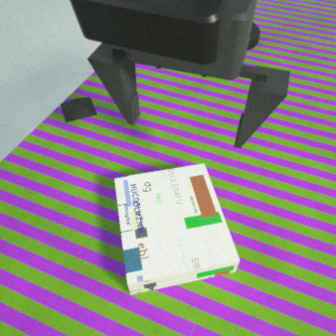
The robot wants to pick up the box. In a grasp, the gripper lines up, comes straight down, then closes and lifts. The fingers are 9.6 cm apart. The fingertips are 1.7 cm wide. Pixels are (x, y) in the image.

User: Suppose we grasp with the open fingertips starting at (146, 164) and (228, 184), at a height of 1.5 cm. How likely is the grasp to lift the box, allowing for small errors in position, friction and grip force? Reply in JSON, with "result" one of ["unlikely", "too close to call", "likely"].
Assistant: {"result": "unlikely"}
